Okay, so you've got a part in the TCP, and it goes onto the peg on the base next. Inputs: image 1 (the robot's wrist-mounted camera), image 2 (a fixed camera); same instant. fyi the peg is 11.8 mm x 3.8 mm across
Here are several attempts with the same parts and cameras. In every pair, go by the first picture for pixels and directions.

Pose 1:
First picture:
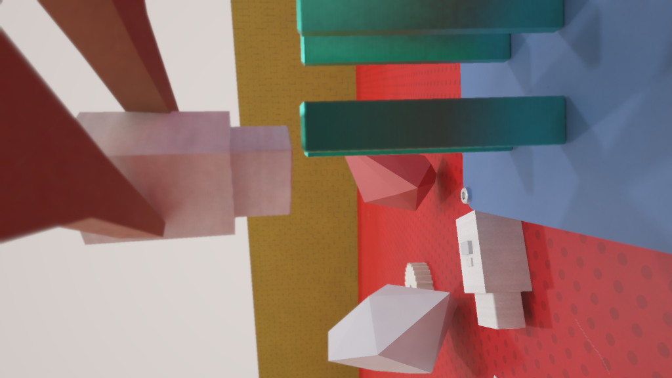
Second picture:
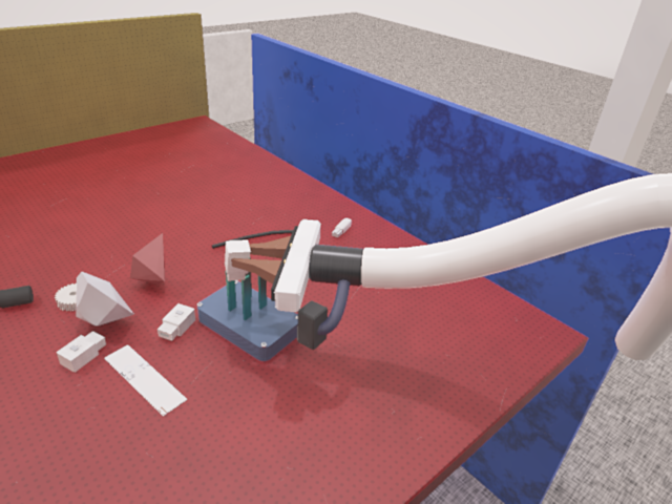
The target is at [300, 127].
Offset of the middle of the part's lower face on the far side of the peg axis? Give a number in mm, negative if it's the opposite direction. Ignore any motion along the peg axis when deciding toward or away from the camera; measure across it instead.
+5
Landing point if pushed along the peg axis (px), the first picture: [303, 170]

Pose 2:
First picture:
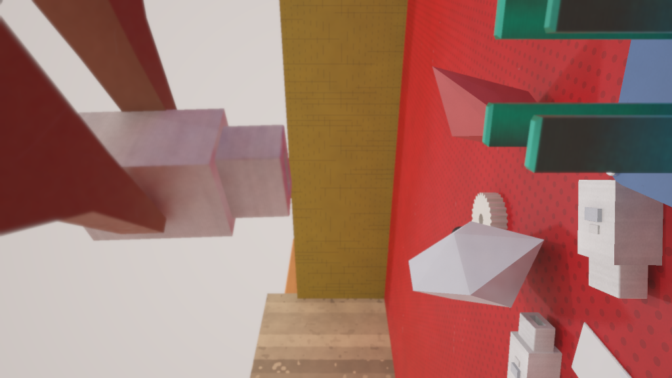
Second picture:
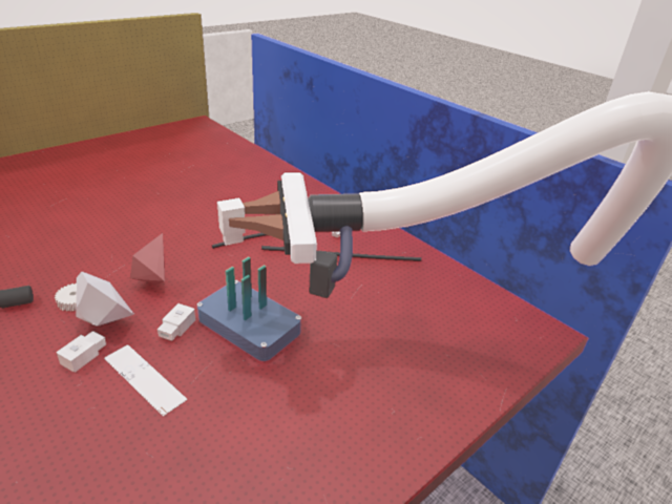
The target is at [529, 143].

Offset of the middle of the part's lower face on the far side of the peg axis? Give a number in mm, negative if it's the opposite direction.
+10
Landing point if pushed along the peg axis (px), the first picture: [508, 172]

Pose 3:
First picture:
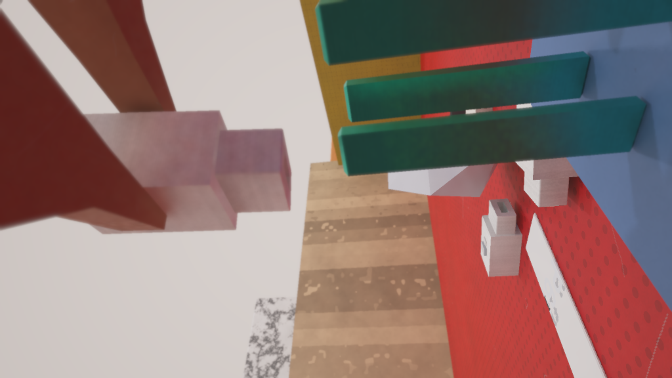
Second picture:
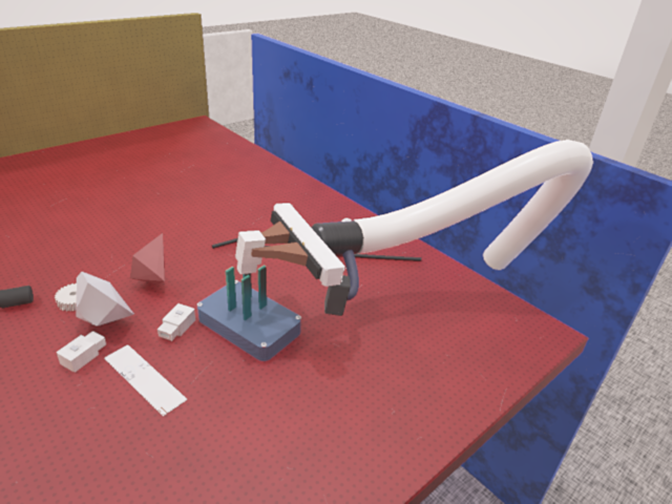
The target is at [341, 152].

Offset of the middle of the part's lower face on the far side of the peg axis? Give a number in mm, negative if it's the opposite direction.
-2
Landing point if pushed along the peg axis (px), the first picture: [341, 167]

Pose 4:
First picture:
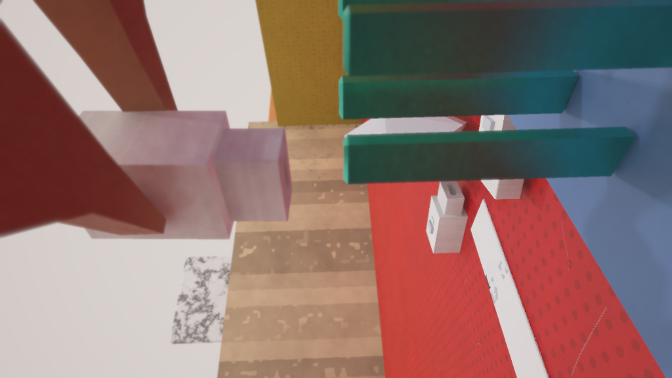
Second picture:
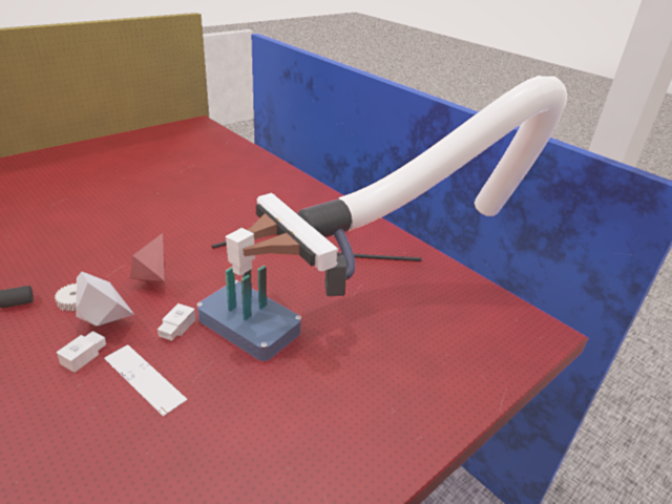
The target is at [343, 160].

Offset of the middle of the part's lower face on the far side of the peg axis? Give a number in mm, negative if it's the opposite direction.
+3
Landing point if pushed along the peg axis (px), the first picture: [343, 174]

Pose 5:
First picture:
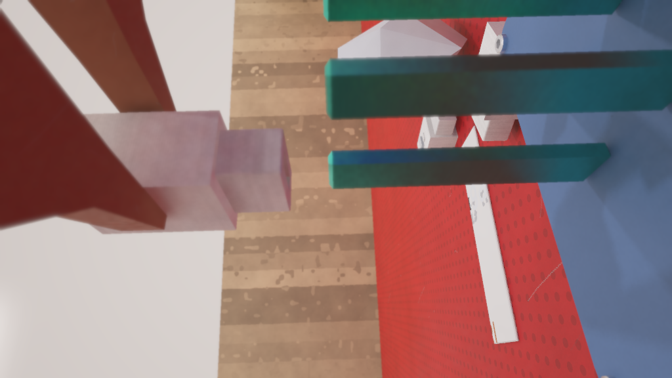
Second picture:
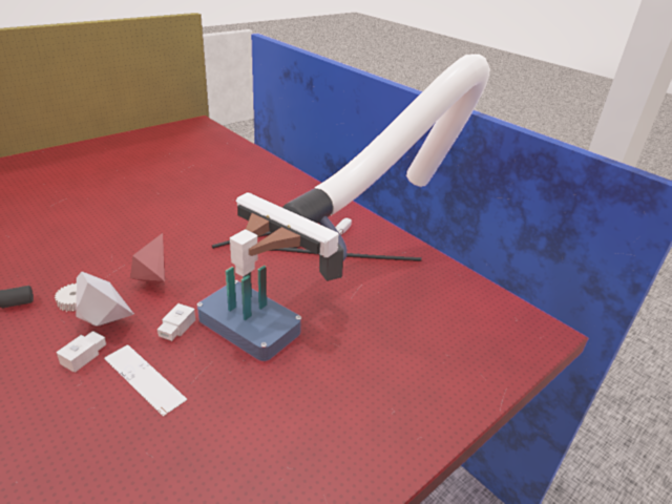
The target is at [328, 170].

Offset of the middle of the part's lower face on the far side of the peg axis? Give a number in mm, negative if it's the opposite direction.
0
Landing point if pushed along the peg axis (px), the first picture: [328, 170]
